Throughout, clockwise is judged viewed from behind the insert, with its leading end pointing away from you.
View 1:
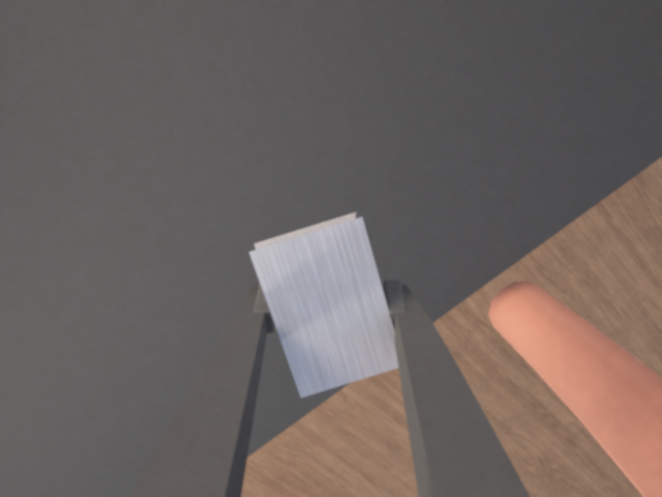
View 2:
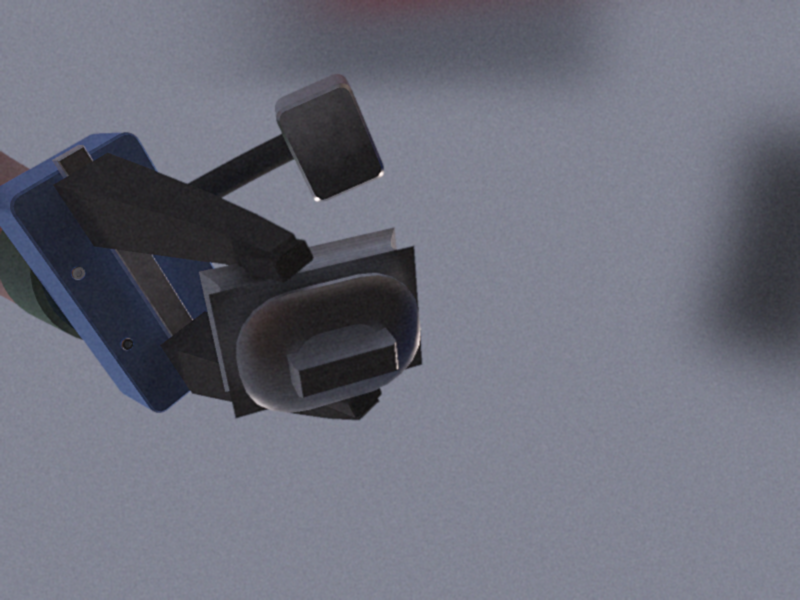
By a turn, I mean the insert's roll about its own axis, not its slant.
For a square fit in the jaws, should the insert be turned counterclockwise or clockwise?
clockwise
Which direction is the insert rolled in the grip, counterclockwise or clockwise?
counterclockwise
